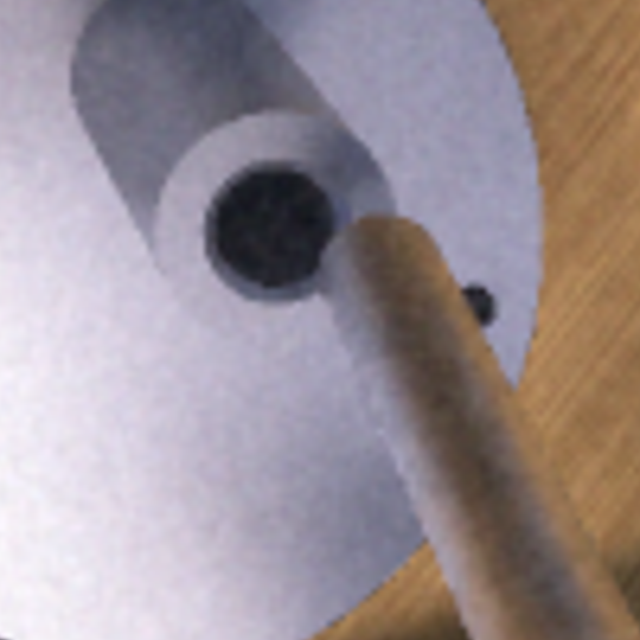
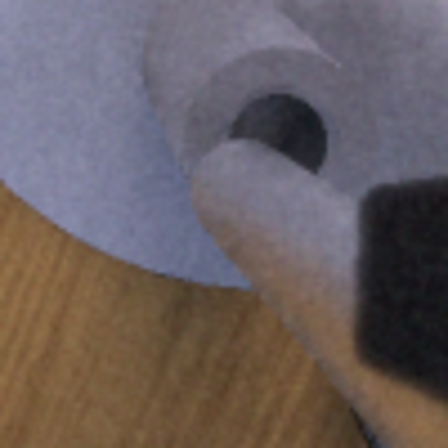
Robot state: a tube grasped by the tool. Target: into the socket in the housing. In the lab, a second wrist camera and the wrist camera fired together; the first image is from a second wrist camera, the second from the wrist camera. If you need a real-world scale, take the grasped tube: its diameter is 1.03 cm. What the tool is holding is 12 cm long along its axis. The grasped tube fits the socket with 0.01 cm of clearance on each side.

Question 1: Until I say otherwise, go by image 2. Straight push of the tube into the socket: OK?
Not yet. Tilt the tube's rear end 7 deg toward the bottom of the picture, pivoting on its leading end. Shift the tube 5.5 mm right and 1.7 mm toward the top of the picture. Then guide it straight in.
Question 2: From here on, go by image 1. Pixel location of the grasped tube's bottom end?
(380, 272)
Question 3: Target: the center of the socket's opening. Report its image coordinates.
(279, 232)
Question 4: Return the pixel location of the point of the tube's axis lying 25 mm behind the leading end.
(450, 416)
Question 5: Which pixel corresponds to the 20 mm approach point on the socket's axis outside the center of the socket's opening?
(332, 311)
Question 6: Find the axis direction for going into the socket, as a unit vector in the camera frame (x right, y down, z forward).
[-0.38, -0.47, 0.79]
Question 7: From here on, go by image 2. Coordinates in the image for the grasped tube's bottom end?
(243, 193)
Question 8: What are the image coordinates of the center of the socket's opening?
(279, 146)
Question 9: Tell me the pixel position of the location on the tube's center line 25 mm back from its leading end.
(287, 231)
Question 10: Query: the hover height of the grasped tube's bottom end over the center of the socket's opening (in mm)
12.2
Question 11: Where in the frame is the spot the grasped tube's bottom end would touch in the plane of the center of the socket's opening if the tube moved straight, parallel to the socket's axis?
(227, 163)
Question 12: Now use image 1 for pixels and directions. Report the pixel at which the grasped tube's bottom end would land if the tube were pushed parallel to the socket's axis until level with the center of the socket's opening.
(346, 225)
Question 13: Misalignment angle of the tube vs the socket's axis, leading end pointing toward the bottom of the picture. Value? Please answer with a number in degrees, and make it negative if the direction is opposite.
-6
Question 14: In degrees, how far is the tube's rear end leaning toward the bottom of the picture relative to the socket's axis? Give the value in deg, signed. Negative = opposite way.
+6
